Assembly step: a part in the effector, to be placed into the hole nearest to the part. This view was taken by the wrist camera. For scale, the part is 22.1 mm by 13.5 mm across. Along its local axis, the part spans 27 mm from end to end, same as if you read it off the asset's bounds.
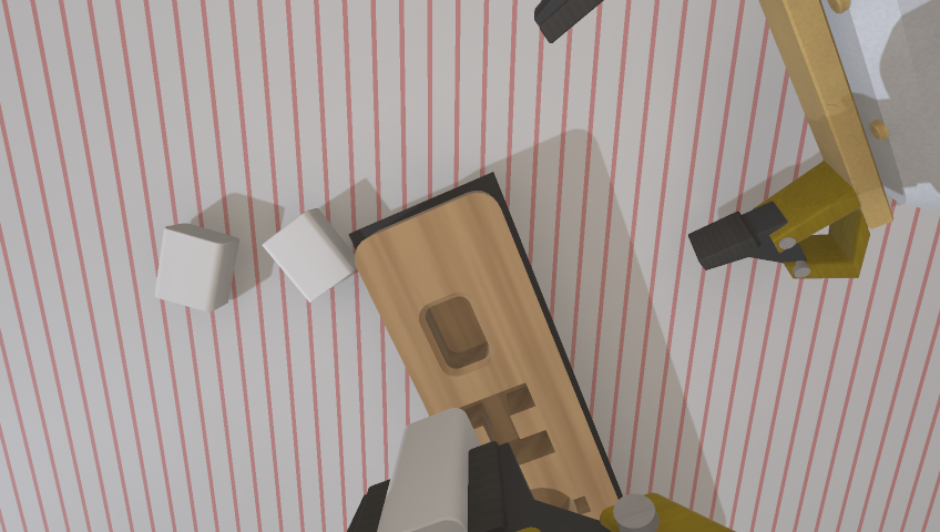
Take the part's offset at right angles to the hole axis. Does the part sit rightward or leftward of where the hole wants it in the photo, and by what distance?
Rightward, 1 mm
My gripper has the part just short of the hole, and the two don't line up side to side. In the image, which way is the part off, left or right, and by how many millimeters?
Right, 1 mm
